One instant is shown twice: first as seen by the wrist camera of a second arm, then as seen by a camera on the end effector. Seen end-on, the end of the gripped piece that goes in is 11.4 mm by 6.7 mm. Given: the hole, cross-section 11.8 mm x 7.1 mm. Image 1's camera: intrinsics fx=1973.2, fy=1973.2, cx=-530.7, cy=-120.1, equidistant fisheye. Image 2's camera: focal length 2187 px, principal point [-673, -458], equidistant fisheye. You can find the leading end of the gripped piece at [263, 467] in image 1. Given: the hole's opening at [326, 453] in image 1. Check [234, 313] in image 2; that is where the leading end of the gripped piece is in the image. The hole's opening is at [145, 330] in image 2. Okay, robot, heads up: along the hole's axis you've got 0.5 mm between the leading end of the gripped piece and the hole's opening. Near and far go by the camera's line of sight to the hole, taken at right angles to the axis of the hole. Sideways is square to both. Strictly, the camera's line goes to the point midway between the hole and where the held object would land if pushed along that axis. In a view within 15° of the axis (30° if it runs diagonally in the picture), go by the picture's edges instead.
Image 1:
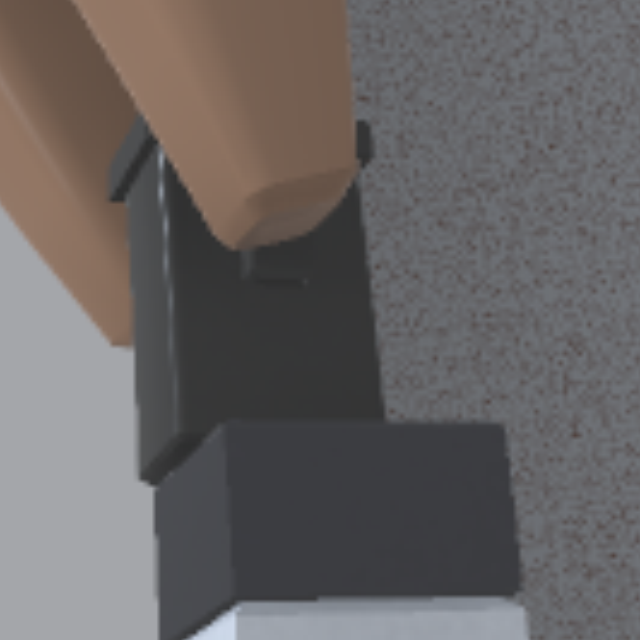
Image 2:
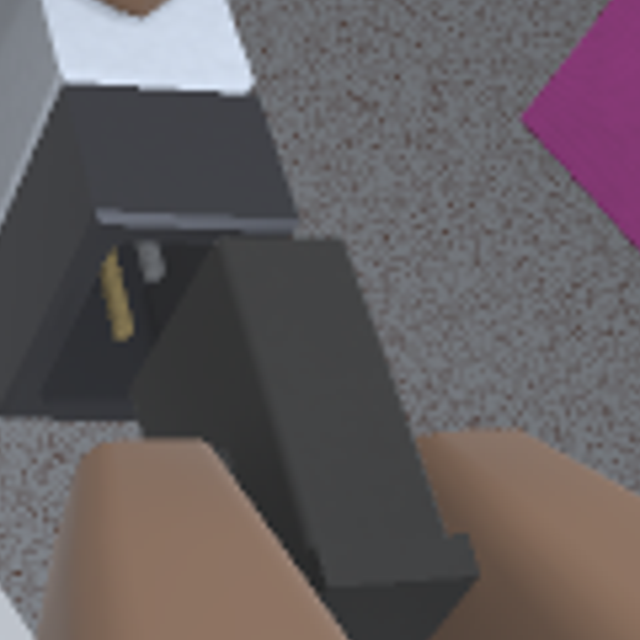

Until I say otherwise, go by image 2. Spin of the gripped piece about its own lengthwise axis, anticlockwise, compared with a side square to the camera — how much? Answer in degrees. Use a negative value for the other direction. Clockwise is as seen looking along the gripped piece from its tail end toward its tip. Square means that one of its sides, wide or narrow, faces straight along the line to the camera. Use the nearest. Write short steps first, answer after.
Across its tip, its midline runs from [168, 314] to [298, 313]
Square to the camera, that would run from [164, 338] to [303, 288]
So it's rolled about 33° clockwise
Answer: -33
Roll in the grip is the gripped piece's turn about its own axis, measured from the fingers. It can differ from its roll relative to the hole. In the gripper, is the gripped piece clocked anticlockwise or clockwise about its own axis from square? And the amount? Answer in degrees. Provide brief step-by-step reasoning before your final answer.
Across its tip, its midline runs from [168, 314] to [298, 313]
Square in the fingers, that would run from [166, 316] to [300, 310]
So it's rolled about 3° clockwise
Answer: Clockwise, 3°
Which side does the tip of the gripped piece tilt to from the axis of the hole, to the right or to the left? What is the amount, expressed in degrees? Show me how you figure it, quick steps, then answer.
Tip at [234, 313]
10 mm back along its center line: [288, 496]
If it were straight, that would be at [282, 491]
The difference has a component of 5.6 px to the right
At about 23.61 px/mm, that's 5.6 / 23.61 = 0.2 mm
Its tail end leans asin(0.2 / 10) = 1° that way, so its tip points to the left
Answer: Left, 1°
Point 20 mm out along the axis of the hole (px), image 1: [285, 89]
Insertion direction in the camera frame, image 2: [0.08, -0.51, 0.86]
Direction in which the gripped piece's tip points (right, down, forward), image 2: [0.03, -0.54, 0.84]
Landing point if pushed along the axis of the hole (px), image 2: [232, 306]
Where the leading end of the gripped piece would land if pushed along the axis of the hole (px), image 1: [263, 476]
